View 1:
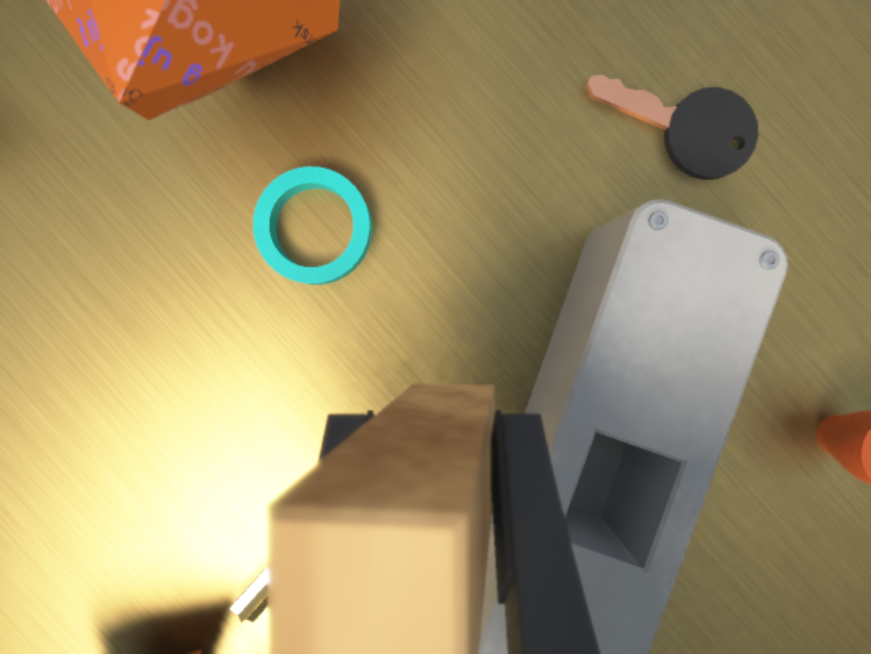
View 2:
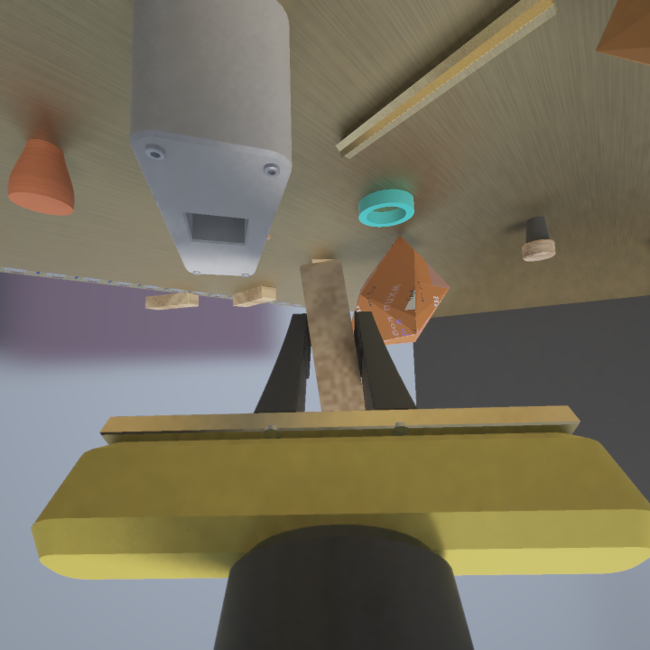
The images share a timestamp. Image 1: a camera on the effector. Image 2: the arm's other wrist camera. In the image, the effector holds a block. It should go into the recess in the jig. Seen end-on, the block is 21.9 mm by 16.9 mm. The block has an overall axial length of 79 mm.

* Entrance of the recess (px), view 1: [620, 501]
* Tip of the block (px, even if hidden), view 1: [453, 435]
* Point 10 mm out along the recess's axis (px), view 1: [635, 516]
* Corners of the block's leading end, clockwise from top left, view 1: [418, 387], [489, 388], [489, 484], [418, 481]
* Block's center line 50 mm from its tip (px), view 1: [417, 520]
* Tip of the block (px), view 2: [321, 269]
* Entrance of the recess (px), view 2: [218, 231]
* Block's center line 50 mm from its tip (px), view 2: [339, 384]
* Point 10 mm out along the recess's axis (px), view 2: [218, 256]
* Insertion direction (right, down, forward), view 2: [-0.03, -1.00, 0.09]
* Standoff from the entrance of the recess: 11.5 mm
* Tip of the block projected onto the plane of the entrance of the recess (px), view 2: [320, 243]
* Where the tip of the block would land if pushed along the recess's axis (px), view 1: [452, 425]

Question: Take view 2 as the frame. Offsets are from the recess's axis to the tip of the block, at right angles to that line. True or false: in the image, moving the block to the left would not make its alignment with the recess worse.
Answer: True

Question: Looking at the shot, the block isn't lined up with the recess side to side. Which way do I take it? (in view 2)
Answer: Left

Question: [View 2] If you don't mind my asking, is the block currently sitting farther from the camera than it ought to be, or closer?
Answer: farther

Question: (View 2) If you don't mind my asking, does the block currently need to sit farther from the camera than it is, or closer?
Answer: closer

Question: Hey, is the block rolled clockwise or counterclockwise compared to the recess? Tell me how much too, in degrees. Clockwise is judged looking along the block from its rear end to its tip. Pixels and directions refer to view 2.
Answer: Counterclockwise, 19.4°

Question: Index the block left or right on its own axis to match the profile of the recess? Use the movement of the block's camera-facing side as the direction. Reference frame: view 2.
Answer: Right

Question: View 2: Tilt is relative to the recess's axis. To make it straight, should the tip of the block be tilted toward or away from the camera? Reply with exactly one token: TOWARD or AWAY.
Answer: TOWARD

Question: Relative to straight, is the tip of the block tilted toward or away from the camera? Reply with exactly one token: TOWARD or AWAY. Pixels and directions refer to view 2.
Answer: AWAY

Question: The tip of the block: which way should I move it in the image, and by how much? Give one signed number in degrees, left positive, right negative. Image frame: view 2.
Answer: -6.9°

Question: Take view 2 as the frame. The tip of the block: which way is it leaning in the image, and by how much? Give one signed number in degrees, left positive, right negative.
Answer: 6.9°

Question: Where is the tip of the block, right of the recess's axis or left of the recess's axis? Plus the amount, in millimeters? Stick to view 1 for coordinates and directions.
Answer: Left, 38.5 mm

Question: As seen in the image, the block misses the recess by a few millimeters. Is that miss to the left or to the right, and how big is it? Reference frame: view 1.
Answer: To the left, 38.5 mm
